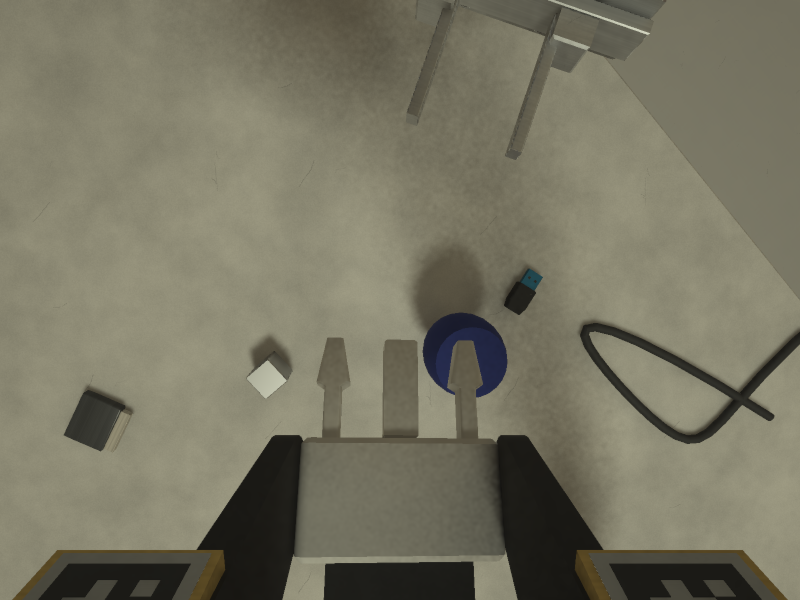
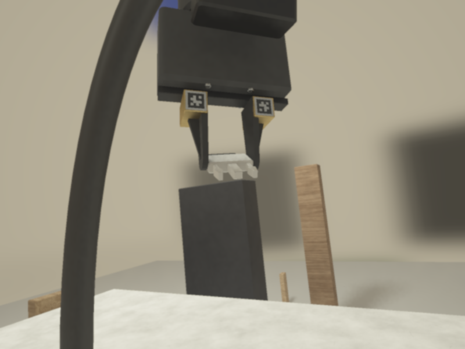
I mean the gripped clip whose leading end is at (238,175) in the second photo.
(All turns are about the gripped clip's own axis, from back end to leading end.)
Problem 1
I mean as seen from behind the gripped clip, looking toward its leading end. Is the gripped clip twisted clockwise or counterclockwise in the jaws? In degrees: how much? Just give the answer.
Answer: Clockwise, 4.8 degrees

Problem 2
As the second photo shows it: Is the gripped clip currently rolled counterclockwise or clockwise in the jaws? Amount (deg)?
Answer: Counterclockwise, 4.8 degrees

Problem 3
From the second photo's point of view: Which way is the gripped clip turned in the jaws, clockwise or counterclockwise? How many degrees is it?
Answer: Counterclockwise, 4.8 degrees
